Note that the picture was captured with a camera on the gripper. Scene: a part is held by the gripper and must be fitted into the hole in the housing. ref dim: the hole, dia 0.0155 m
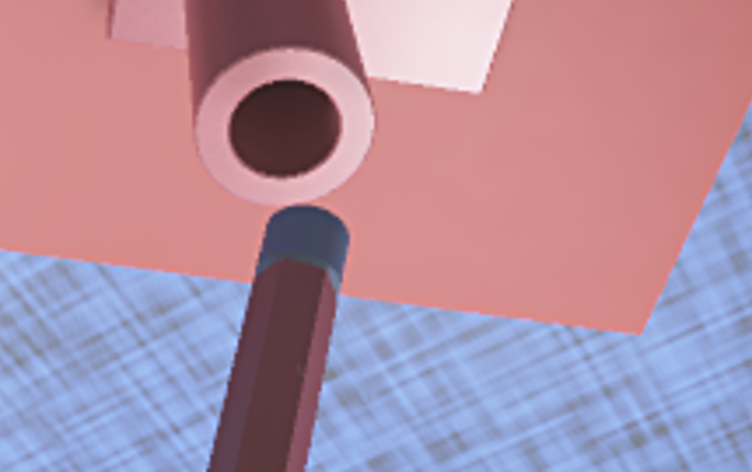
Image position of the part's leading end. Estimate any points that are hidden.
x=308, y=229
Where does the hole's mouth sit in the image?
x=284, y=129
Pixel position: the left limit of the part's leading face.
x=275, y=229
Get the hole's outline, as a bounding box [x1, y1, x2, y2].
[229, 80, 339, 177]
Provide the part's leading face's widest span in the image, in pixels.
69 px
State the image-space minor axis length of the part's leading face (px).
48 px
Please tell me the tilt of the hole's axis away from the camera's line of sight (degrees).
30.3°
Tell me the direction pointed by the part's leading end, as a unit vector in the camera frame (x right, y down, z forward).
[0.23, -0.74, 0.63]
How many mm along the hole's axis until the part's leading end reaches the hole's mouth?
22.7 mm
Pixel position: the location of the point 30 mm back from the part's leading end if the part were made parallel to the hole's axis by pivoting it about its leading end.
x=335, y=377
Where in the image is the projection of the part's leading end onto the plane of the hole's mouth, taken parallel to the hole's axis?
x=292, y=140
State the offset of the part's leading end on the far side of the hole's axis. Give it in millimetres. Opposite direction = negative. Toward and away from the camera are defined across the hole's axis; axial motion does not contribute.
+1.9
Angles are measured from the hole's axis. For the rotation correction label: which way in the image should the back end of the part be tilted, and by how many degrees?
Right, 15.6°
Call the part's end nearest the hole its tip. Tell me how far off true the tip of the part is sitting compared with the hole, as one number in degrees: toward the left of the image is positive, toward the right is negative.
-15.6°
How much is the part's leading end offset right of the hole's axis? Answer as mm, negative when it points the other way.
+0.8
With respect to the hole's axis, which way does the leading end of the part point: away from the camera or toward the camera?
toward
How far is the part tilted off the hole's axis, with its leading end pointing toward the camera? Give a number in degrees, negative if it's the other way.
+9.0
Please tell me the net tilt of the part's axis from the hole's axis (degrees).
18.0°
